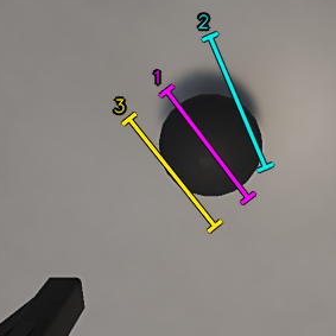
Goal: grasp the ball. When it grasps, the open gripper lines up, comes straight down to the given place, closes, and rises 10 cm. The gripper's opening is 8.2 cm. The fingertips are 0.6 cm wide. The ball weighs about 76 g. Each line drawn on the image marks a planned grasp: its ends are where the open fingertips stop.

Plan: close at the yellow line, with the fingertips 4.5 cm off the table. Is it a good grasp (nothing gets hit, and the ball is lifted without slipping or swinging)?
No
